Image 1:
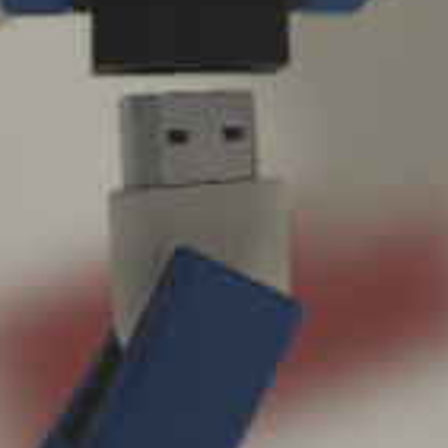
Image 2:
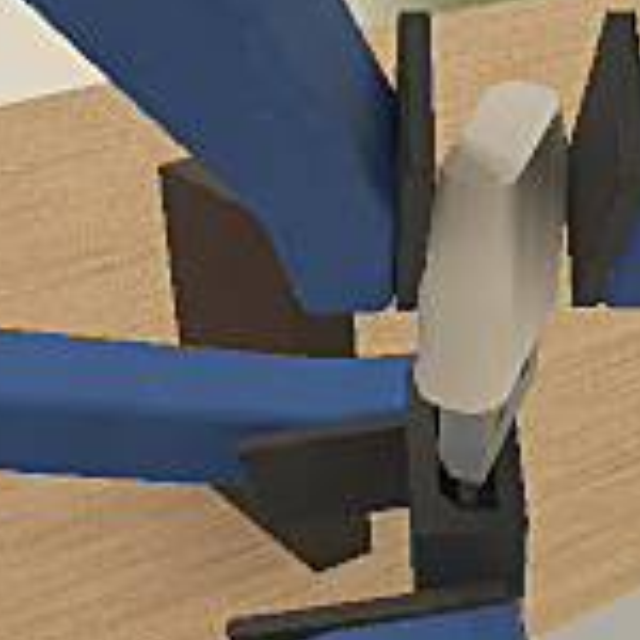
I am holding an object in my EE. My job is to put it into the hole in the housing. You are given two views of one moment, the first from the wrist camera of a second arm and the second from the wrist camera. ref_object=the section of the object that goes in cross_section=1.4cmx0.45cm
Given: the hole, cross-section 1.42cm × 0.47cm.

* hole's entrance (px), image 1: (188, 70)
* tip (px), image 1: (191, 93)
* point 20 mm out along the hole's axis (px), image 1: (189, 276)
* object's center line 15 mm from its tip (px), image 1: (200, 245)
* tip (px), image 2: (483, 422)
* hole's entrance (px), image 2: (463, 444)
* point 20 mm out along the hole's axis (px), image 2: (465, 264)
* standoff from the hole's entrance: 2.1 mm
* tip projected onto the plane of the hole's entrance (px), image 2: (483, 439)
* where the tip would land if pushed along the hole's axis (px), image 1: (191, 71)

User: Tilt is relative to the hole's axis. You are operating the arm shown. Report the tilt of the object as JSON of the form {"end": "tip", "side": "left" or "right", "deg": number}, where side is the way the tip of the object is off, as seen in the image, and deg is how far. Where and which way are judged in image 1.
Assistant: {"end": "tip", "side": "left", "deg": 2.9}

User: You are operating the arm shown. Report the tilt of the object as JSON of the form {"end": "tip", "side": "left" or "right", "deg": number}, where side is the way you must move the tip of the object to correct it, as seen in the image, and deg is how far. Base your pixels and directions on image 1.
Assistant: {"end": "tip", "side": "right", "deg": 2.9}

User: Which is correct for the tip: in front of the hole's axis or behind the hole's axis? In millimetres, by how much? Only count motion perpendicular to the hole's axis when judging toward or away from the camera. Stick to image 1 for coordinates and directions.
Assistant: behind, 1.7 mm

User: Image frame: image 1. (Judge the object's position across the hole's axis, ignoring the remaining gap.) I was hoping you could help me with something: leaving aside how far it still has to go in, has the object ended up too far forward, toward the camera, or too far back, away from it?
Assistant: back

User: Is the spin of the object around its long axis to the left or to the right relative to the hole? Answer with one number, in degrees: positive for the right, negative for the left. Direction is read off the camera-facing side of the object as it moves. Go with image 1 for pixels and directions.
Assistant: 23.5

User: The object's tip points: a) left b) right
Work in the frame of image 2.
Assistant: a
